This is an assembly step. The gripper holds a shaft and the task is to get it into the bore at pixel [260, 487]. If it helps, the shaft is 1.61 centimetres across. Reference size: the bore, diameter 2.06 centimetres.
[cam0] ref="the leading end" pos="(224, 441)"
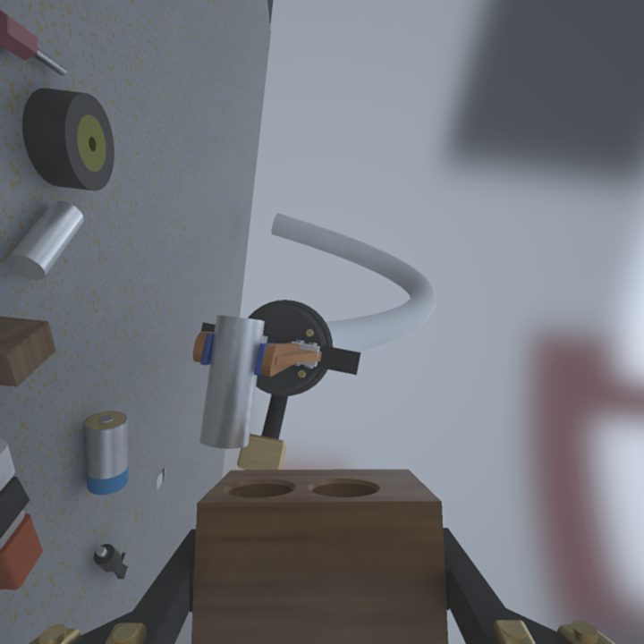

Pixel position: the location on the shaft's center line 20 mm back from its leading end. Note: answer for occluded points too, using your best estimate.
(232, 382)

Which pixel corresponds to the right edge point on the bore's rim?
(292, 485)

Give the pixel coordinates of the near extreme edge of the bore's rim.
(262, 496)

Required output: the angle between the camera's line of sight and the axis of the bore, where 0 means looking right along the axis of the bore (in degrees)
76.3

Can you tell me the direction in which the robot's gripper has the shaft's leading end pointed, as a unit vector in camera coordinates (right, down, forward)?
[-0.12, 0.99, -0.05]

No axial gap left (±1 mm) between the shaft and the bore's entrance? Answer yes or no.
no

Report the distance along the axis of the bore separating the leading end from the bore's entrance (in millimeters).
14

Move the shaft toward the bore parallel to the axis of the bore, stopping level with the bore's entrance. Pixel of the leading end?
(222, 483)

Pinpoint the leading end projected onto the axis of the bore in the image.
(261, 443)

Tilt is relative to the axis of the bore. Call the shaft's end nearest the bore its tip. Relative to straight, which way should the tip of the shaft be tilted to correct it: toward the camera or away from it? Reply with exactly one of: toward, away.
toward

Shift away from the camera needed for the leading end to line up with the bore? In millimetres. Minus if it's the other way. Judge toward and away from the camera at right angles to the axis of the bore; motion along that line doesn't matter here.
-7

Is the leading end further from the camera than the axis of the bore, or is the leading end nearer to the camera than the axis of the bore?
further

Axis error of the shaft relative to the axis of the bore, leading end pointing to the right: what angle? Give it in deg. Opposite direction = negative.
-6.0

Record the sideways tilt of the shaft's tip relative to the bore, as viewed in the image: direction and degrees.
Left, 6.0°

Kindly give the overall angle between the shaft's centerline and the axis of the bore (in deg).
9.3
